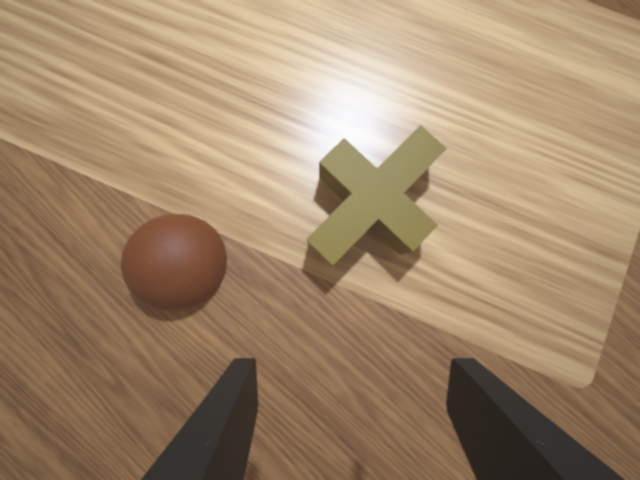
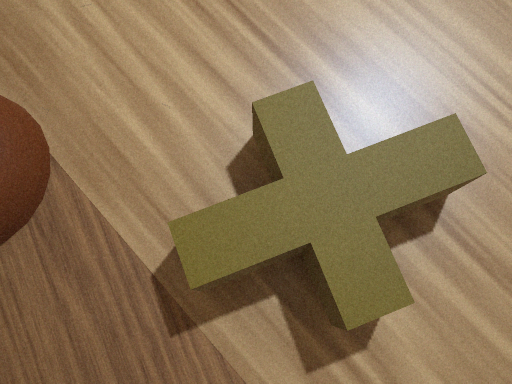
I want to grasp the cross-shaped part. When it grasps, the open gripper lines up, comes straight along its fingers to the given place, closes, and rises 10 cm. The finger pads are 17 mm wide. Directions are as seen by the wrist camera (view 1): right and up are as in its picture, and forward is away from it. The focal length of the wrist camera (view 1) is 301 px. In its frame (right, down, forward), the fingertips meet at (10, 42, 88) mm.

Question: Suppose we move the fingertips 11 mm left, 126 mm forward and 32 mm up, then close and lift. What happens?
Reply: It slips out as the fingers close.
